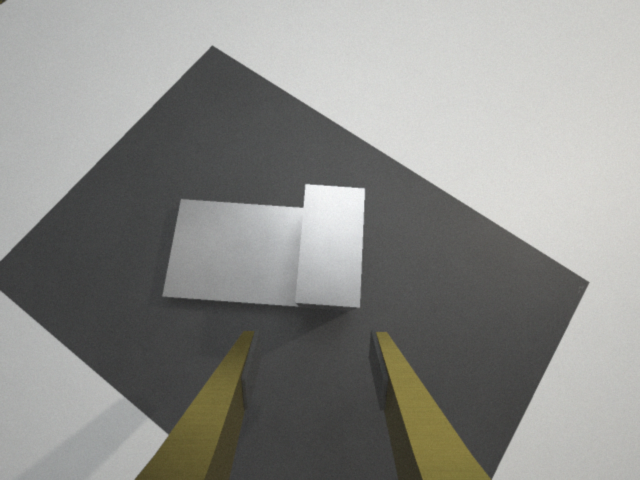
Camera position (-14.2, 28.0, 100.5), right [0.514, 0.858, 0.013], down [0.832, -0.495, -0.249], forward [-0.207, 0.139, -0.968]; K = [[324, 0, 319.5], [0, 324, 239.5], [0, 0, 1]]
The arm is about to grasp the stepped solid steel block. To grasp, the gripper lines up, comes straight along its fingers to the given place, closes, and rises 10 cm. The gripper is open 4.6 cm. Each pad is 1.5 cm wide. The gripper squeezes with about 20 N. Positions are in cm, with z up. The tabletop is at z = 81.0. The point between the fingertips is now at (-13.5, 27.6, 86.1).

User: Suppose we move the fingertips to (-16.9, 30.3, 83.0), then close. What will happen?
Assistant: It's held firmly, and lifts cleanly.

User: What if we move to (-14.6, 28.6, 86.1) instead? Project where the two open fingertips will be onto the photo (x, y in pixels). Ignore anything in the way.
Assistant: (269, 308) and (375, 309)

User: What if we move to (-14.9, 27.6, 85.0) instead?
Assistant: (250, 315) and (349, 316)
